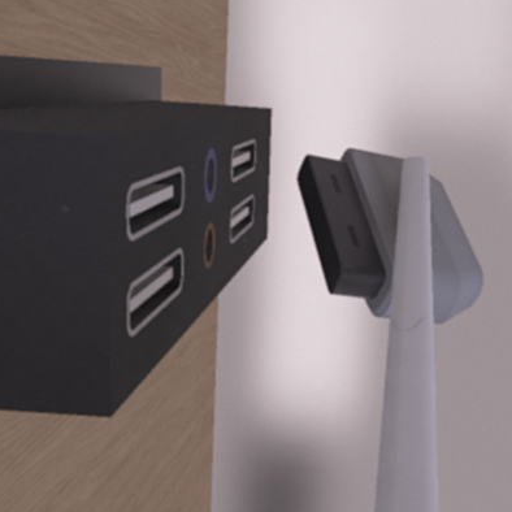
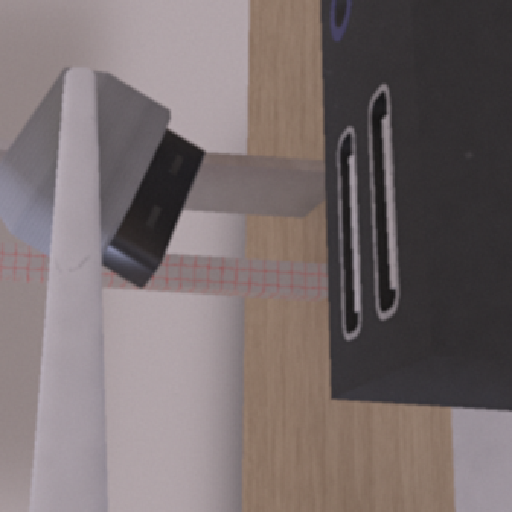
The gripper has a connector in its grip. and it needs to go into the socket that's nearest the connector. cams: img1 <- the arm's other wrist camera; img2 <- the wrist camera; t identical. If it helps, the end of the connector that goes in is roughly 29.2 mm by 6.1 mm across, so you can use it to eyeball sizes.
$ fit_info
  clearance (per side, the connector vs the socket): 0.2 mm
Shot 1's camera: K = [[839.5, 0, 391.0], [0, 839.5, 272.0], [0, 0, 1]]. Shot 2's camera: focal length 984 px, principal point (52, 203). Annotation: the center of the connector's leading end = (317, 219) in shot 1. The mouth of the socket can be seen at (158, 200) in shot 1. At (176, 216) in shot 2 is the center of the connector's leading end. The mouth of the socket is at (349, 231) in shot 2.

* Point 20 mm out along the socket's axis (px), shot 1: (285, 208)
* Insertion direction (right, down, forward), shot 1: [-1.00, -0.07, 0.00]
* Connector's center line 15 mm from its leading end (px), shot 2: (86, 161)
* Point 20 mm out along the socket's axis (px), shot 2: (210, 221)
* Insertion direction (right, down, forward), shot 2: [1.00, 0.07, 0.00]
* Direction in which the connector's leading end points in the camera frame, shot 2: [0.86, 0.52, 0.02]
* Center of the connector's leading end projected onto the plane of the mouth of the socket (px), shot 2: (352, 228)
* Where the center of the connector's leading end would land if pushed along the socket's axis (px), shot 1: (158, 209)

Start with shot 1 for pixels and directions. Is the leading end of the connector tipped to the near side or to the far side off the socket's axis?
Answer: Near side

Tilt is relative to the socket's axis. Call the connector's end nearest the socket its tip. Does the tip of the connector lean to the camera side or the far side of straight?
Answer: It leans to the camera side, by 27°.

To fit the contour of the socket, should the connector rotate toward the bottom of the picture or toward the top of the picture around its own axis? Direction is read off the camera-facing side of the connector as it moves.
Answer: Up

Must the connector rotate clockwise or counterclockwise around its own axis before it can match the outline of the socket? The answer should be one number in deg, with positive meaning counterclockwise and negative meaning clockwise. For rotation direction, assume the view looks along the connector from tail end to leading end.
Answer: -29

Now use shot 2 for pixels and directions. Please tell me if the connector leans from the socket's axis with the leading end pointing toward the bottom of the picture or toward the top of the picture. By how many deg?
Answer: 27° down
